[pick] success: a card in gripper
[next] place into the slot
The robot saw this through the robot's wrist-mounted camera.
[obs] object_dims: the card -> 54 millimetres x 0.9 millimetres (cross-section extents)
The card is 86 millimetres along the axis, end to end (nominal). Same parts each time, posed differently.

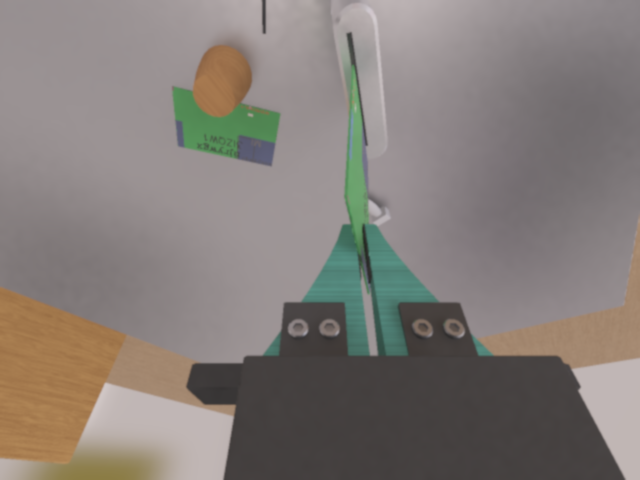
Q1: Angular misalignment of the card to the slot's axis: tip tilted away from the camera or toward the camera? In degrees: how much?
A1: toward, 2°

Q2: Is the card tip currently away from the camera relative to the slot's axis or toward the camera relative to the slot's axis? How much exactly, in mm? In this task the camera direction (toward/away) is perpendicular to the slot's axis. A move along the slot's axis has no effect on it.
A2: away, 10.8 mm

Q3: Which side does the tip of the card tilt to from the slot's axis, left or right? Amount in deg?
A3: right, 6°

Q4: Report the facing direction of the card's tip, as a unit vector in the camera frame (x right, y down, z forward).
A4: [0.09, -0.78, 0.62]

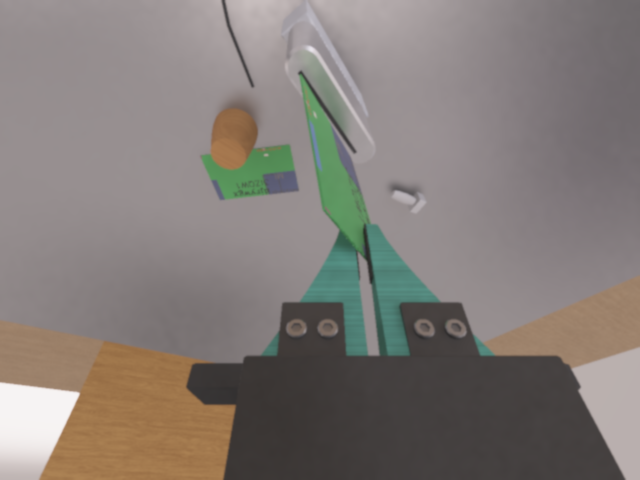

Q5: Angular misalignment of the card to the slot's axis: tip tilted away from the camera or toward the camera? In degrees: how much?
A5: toward, 5°

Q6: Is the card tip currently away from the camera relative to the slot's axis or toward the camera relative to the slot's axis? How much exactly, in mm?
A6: toward, 3.2 mm

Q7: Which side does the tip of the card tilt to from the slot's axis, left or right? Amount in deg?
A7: left, 3°

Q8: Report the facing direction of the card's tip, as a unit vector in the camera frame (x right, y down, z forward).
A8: [-0.12, -0.77, 0.62]

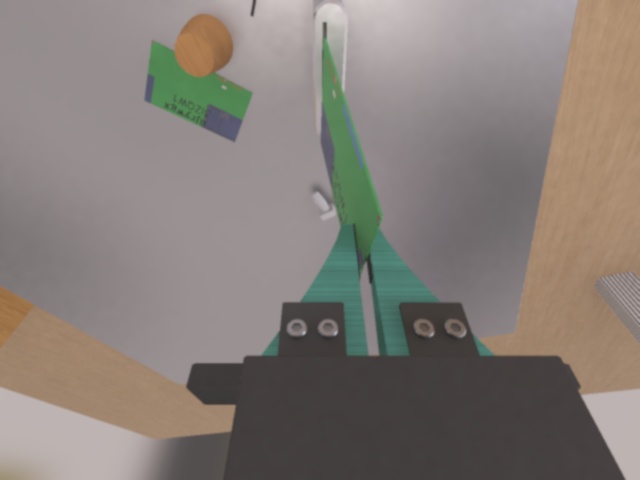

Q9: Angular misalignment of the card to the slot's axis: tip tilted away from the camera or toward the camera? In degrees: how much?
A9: toward, 18°

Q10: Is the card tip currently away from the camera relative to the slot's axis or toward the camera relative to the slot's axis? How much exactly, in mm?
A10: toward, 4.3 mm

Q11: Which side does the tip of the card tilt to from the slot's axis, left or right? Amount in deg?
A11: left, 9°

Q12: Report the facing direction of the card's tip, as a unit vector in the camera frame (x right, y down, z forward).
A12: [-0.17, -0.87, 0.47]

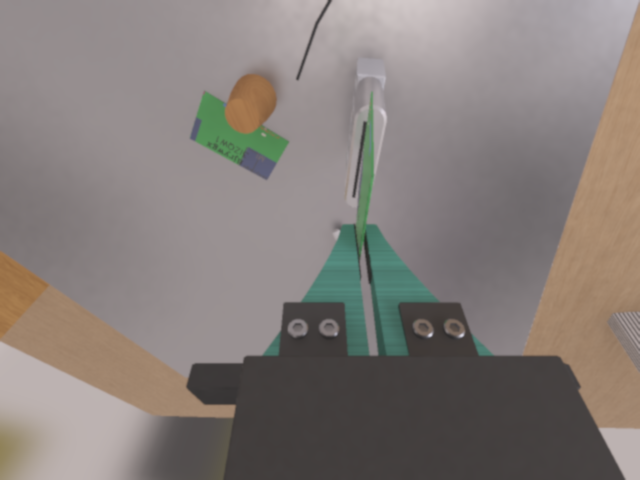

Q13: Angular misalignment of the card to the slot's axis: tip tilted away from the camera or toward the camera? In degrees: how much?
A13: away, 5°

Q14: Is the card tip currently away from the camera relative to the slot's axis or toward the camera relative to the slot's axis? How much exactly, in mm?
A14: toward, 23.2 mm

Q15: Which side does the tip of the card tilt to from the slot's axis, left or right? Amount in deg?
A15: right, 1°

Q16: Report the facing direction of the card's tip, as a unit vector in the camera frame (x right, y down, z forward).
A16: [0.13, -0.64, 0.76]

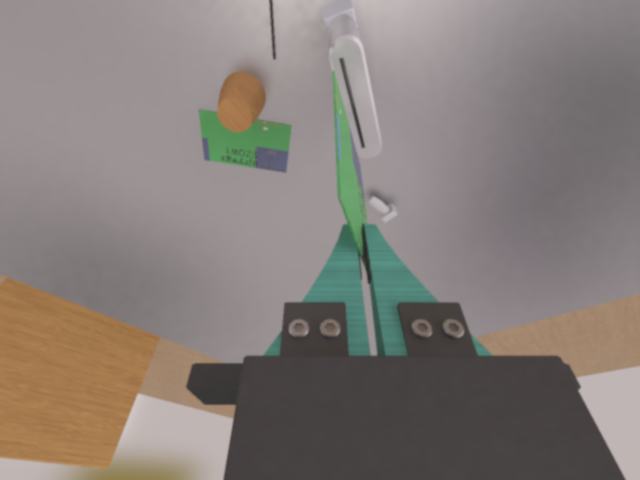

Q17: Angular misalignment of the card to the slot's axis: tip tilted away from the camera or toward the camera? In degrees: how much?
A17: toward, 3°

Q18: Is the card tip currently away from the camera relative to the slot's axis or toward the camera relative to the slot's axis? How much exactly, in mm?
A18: toward, 5.0 mm

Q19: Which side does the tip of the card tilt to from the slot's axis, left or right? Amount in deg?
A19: right, 1°

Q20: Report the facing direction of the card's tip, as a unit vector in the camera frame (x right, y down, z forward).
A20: [0.01, -0.76, 0.65]

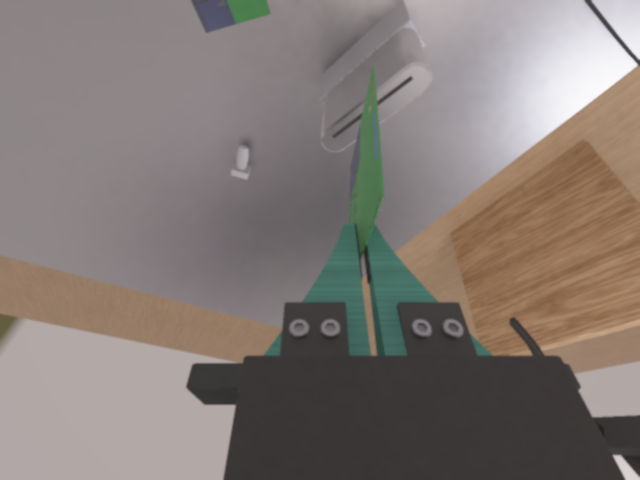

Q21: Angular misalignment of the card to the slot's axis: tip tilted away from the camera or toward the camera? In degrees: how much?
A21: away, 1°

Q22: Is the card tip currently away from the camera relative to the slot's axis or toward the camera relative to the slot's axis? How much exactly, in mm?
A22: toward, 7.2 mm

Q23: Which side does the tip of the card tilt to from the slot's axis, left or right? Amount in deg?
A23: right, 1°

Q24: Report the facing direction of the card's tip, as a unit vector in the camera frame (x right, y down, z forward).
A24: [0.09, -0.77, 0.63]

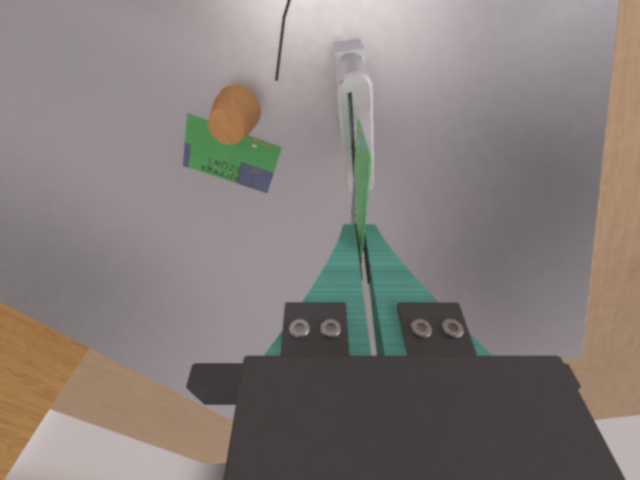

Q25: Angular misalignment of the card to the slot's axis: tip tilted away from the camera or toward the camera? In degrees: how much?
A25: away, 13°

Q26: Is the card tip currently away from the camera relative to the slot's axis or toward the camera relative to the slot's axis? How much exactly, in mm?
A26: away, 9.5 mm

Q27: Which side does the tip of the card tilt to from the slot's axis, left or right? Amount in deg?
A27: 0°

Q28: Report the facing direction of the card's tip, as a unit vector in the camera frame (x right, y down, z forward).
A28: [0.07, -0.49, 0.87]

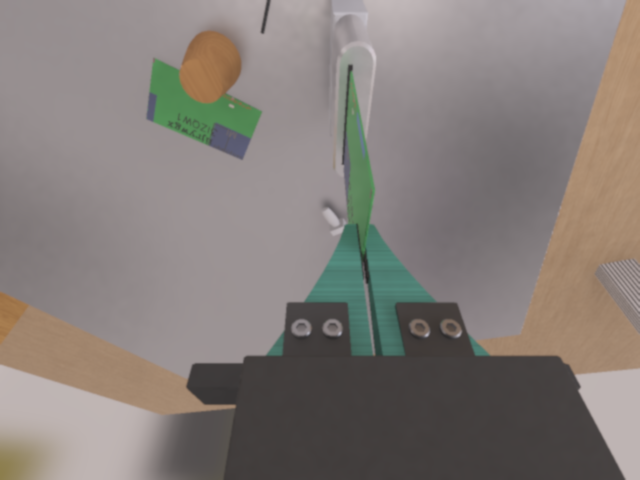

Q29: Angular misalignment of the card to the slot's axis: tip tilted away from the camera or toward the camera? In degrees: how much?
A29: 0°

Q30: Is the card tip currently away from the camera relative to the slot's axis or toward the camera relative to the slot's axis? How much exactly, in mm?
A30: 0.0 mm

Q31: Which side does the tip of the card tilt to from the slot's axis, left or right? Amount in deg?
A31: 0°

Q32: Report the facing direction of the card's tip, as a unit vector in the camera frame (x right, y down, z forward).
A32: [0.00, -0.74, 0.67]
